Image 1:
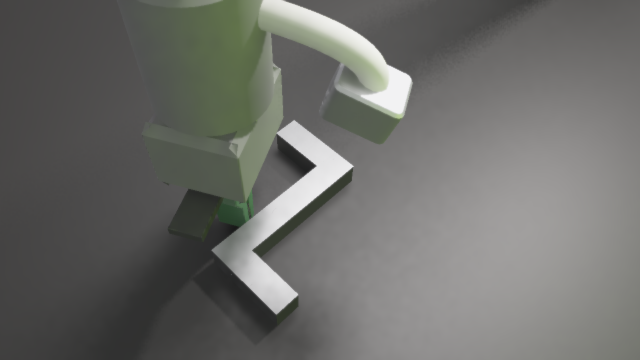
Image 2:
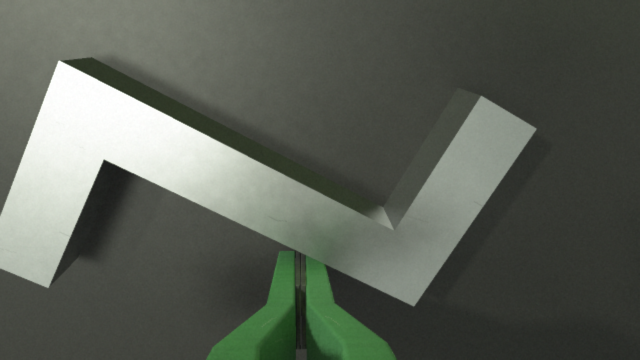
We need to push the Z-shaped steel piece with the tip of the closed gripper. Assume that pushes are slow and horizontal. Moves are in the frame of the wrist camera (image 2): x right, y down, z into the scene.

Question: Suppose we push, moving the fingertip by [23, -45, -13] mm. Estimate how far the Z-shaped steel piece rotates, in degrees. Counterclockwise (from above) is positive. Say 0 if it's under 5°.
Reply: 34

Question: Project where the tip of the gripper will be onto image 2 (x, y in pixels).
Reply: [380, 134]
